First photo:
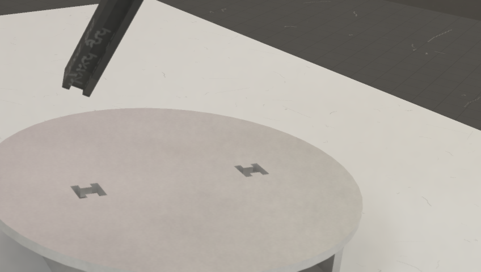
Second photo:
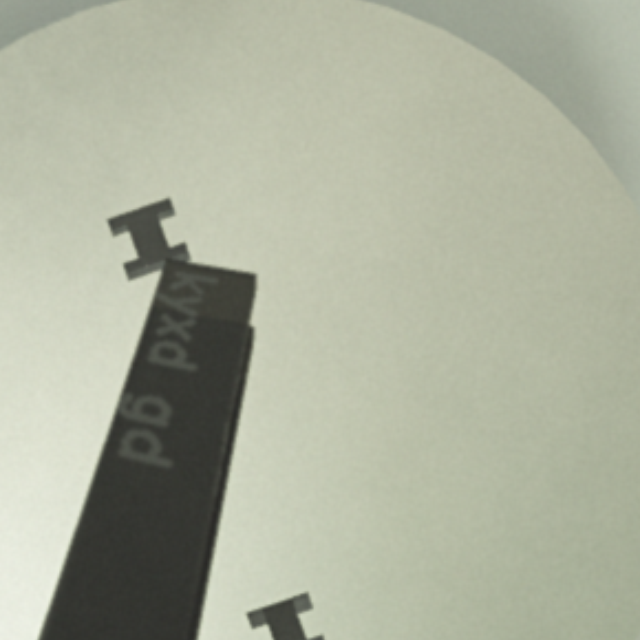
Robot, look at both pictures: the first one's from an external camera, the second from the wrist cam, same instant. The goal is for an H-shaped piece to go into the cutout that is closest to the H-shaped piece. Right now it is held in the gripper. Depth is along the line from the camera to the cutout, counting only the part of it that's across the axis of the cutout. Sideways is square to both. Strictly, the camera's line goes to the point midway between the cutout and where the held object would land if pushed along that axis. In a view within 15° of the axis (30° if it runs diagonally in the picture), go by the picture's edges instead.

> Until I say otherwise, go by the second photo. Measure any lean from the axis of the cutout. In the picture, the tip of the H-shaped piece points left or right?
right
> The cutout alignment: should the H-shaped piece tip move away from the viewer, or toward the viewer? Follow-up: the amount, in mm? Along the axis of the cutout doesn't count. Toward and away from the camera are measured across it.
Away, 4 mm
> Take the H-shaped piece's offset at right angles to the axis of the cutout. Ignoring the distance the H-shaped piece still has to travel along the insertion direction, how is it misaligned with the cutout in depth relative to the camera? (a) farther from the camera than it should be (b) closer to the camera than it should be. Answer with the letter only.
b
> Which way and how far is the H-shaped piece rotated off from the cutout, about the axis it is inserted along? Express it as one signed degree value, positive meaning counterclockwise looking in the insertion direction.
-19.5°
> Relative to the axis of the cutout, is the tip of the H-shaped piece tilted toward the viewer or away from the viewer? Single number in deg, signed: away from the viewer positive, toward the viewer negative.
-10.7
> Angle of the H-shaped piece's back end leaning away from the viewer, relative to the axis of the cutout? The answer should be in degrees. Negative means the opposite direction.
10.7
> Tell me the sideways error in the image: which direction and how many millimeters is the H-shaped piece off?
Right, 3 mm
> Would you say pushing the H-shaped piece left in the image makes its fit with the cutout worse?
No
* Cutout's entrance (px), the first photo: (88,190)
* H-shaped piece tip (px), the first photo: (76,84)
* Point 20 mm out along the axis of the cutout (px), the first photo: (91,131)
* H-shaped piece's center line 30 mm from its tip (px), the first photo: (116,9)
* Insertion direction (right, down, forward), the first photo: [-0.10, 0.92, 0.38]
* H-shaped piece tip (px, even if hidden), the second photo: (211,297)
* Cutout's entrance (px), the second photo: (149,239)
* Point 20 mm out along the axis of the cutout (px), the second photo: (172,294)
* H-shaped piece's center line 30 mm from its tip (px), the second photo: (138,578)
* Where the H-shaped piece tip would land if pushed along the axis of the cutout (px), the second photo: (160,202)
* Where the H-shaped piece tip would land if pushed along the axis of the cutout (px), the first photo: (72,188)
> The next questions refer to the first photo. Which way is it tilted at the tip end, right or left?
left
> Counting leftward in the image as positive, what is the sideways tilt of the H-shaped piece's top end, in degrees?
-20.3°
